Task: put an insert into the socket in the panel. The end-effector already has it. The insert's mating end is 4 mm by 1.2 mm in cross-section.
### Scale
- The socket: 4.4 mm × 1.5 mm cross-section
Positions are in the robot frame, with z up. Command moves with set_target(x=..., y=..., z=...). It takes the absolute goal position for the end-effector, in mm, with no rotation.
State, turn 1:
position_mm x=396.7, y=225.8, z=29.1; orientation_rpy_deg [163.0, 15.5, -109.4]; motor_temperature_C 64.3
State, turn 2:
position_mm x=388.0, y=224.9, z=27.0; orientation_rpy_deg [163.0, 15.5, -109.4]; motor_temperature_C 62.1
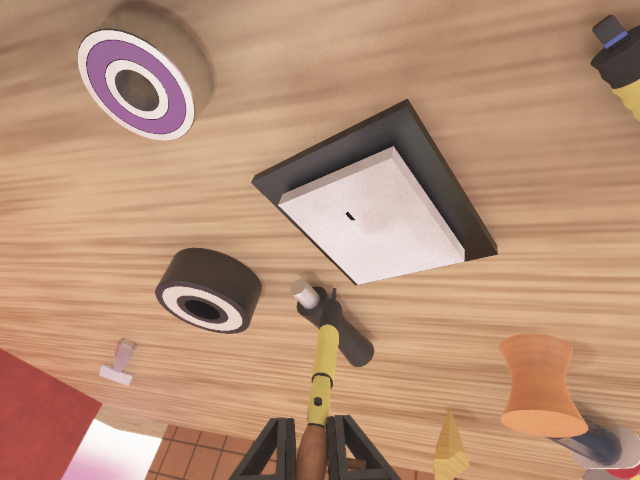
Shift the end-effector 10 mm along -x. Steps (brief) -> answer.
Now at x=388.0, y=224.9, z=27.0
Move by x=-10.0, y=0.0, z=0.0
x: 388.0 - 10.0 = 378.0
y: 224.9 + 0.0 = 224.9
z: 27.0 + 0.0 = 27.0
Final answer: set_target(x=378.0, y=224.9, z=27.0)

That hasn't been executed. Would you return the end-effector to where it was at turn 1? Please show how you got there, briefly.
Now at x=388.0, y=224.9, z=27.0
Move by x=8.7, y=0.9, z=2.1
x: 388.0 + 8.7 = 396.7
y: 224.9 + 0.9 = 225.8
z: 27.0 + 2.1 = 29.1
Final answer: set_target(x=396.7, y=225.8, z=29.1)
